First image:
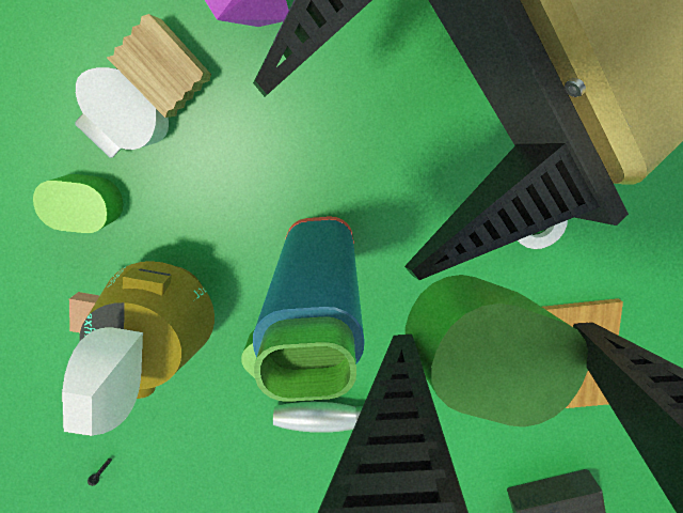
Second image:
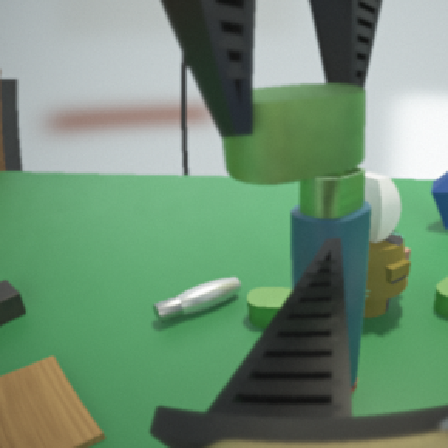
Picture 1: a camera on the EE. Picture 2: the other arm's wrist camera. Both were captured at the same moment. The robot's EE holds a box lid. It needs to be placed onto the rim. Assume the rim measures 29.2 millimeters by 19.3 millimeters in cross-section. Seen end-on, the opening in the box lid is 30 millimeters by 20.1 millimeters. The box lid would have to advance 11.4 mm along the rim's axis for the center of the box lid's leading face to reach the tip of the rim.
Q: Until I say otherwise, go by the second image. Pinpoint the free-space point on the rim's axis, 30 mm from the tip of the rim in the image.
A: [335, 91]

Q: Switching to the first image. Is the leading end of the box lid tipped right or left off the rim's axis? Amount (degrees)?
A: Left, 9 degrees

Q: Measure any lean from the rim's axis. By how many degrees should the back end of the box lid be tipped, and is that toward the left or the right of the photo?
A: 9°, toward the left.

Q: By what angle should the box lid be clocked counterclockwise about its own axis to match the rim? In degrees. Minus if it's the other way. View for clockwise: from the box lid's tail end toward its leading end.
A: 26

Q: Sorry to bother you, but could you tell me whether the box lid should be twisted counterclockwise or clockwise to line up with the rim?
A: Counterclockwise

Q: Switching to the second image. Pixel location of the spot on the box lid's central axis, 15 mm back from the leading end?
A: [293, 100]

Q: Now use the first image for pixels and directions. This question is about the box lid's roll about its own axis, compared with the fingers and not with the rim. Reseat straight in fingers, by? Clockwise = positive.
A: -26°

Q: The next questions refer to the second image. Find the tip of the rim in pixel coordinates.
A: [333, 171]

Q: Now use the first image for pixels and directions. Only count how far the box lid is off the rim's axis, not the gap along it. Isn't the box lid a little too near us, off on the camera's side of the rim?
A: Yes

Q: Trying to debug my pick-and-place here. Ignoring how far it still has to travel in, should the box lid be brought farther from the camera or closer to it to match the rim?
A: Farther

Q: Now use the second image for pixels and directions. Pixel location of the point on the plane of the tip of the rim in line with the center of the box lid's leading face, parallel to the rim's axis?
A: [295, 205]

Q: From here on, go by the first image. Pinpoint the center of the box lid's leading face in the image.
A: [473, 330]

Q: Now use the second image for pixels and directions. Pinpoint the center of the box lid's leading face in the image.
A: [295, 161]

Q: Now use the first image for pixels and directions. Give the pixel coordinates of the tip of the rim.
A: [305, 372]

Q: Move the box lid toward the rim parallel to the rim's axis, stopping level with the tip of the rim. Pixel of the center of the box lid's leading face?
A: [460, 307]

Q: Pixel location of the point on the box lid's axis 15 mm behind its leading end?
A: [506, 362]

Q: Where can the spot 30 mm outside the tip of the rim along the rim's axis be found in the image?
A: [295, 457]

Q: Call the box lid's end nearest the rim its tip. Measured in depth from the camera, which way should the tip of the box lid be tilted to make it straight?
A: Toward the camera

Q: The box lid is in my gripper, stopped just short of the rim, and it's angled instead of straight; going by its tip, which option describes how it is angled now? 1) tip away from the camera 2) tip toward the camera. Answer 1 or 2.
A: 1
